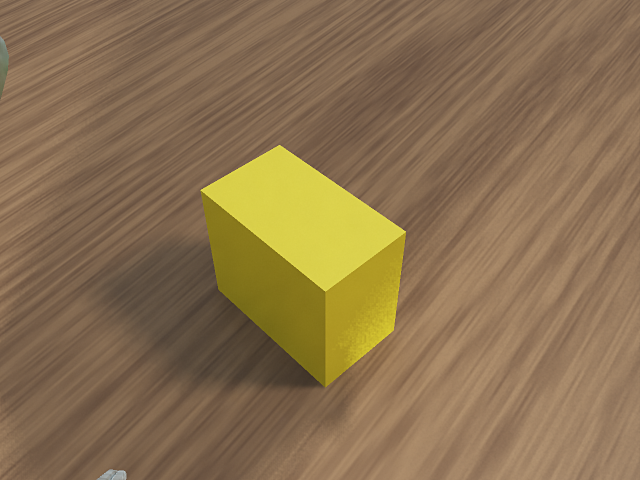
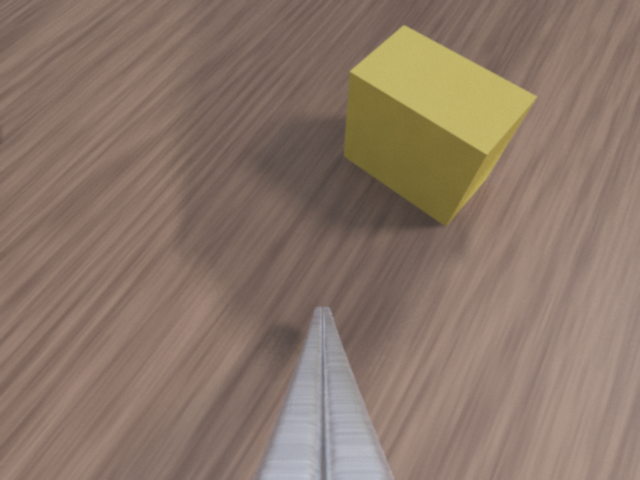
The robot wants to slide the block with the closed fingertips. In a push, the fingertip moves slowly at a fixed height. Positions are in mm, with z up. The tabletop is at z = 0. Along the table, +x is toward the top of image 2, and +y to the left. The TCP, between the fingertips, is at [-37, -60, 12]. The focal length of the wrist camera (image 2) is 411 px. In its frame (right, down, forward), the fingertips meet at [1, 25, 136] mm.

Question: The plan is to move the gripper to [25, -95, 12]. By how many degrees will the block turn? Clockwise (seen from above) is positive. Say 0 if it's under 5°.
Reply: 0

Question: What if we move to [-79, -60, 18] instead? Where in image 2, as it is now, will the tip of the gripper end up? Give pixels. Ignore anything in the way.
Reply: [322, 461]

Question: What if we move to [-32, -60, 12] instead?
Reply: [322, 301]

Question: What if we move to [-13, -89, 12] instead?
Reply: [403, 249]
